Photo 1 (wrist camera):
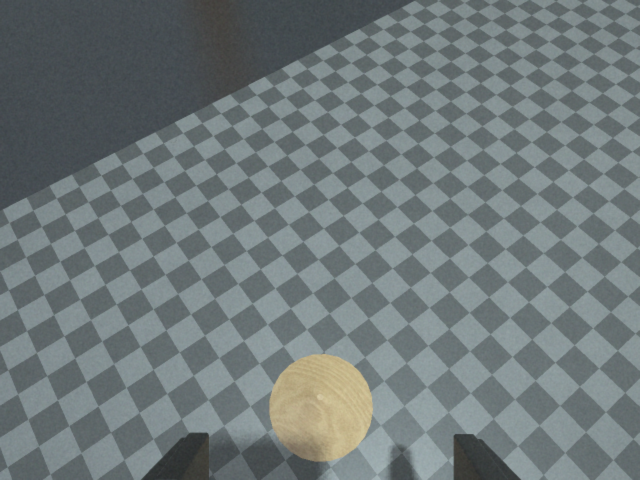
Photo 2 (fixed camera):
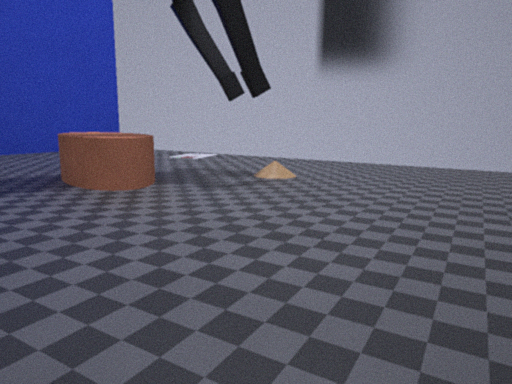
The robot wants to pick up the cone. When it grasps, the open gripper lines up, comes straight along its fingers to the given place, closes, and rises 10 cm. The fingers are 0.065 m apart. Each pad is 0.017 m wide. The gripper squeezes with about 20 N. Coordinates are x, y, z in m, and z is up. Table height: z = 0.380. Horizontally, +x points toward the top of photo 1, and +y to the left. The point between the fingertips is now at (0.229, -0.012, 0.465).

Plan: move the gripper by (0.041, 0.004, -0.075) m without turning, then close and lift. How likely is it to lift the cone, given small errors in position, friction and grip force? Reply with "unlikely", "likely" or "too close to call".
unlikely
